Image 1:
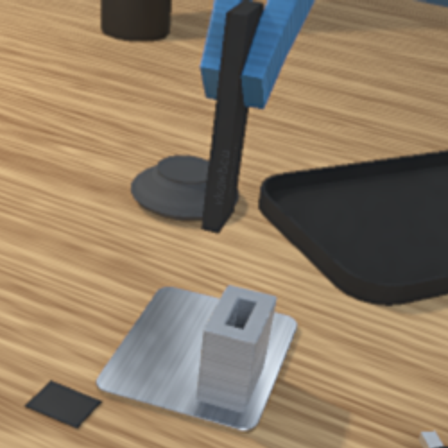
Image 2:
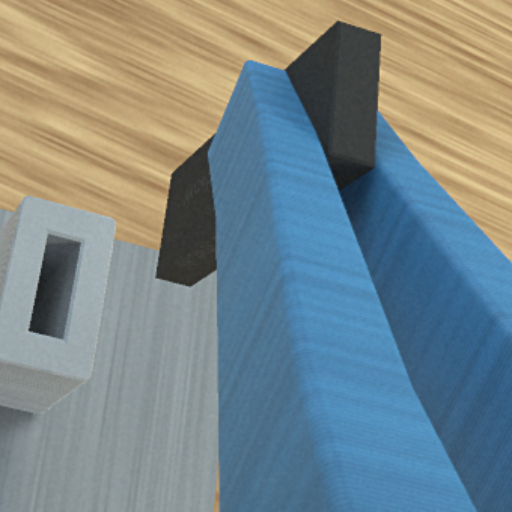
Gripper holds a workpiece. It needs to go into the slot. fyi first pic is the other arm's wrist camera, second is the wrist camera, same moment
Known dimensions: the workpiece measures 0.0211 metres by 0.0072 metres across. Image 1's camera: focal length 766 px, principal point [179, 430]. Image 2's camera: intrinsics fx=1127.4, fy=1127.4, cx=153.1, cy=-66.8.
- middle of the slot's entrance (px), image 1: [241, 312]
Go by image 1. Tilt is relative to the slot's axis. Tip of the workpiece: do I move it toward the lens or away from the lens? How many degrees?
Away from the lens, 3°
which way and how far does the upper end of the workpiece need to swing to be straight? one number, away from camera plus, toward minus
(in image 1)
-3°
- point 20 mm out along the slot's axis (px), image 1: [247, 270]
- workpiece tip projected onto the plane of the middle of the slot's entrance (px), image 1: [208, 308]
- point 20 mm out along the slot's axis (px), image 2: [81, 257]
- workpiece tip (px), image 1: [217, 221]
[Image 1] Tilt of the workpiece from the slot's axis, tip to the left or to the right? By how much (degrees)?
left, 1°
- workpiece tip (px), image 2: [179, 229]
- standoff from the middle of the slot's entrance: 40.0 mm
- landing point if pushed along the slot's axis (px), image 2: [117, 285]
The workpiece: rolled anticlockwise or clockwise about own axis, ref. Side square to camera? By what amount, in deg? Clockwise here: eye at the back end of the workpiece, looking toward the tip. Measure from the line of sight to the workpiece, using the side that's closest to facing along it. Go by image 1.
clockwise, 13°
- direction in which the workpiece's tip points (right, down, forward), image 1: [-0.09, 0.76, 0.65]
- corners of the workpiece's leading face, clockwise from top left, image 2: [170, 173], [203, 183], [189, 287], [154, 278]
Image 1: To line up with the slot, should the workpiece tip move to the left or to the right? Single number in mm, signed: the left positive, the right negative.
-14.1
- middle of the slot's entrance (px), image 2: [56, 284]
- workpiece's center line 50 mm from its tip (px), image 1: [235, 85]
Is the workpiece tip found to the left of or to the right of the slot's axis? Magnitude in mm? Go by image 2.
right, 14.1 mm
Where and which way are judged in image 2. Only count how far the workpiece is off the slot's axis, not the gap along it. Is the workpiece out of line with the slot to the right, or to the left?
right
